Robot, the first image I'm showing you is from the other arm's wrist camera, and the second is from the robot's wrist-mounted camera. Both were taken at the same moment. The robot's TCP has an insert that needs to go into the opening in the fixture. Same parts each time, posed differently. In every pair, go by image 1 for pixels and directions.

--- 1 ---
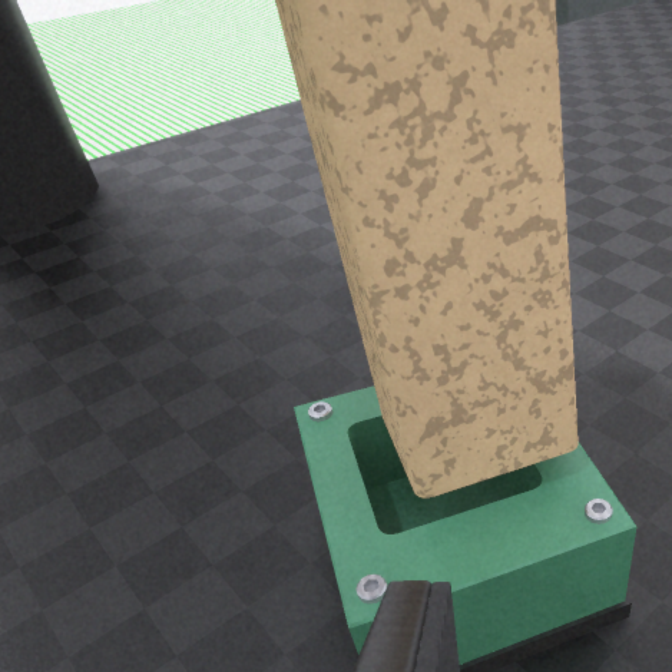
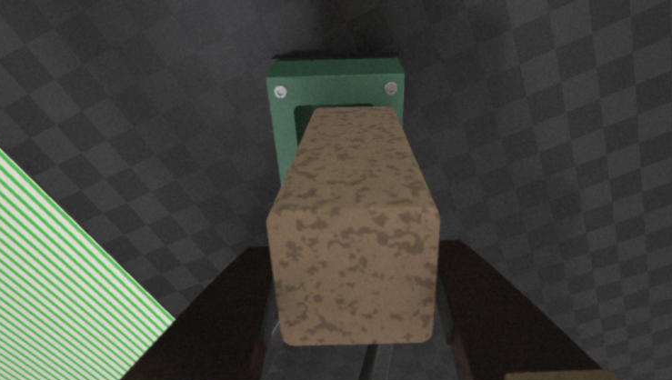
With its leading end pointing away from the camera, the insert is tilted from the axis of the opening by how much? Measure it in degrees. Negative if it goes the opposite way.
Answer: -8

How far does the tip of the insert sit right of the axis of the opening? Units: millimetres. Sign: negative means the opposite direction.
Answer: 8

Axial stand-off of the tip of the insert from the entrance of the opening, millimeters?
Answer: 5 mm

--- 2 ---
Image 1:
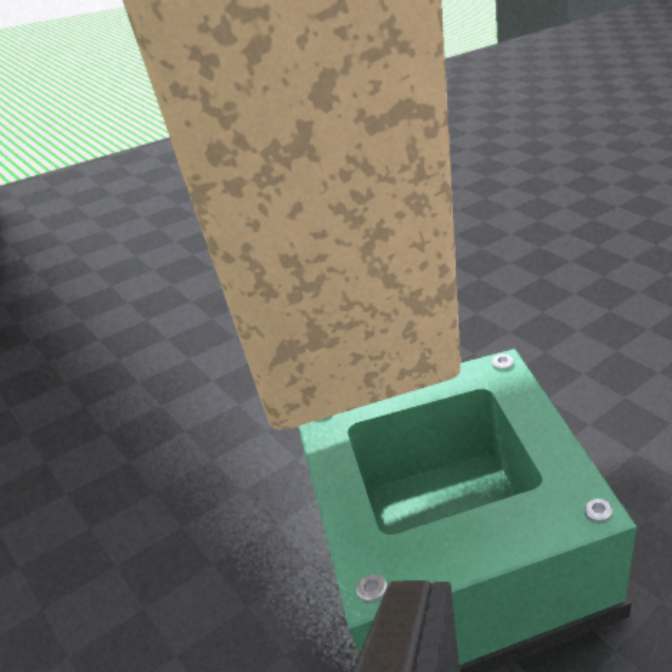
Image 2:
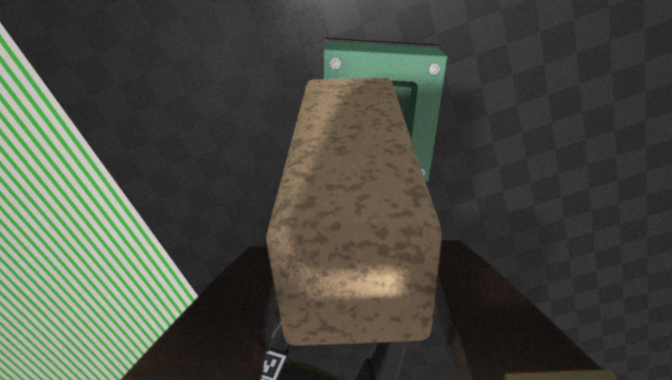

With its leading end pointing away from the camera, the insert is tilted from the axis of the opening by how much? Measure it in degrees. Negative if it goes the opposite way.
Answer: 3

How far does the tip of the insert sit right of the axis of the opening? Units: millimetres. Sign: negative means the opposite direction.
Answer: -14

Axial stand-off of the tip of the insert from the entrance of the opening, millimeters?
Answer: 28 mm

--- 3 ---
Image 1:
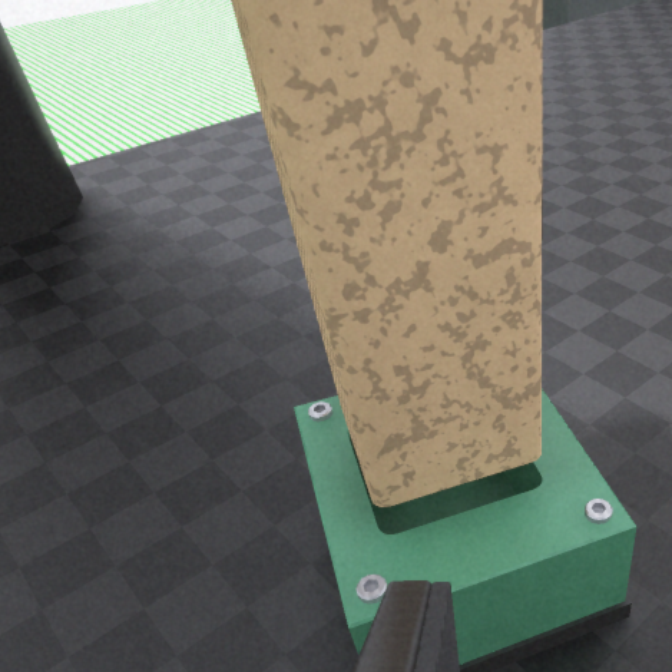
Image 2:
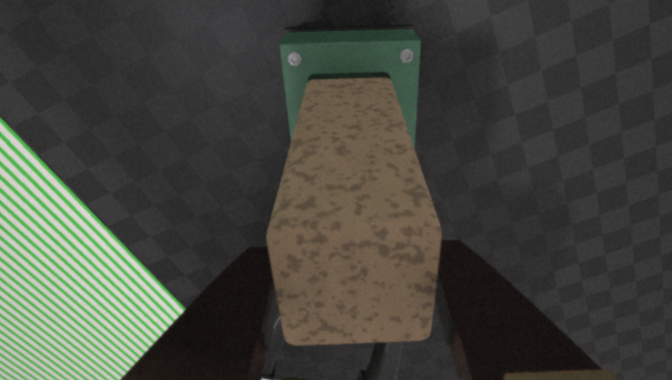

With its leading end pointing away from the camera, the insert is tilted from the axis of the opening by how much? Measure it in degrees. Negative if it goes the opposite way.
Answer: 0

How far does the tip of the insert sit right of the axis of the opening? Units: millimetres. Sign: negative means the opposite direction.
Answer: 0

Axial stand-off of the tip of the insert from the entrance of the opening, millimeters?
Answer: 8 mm
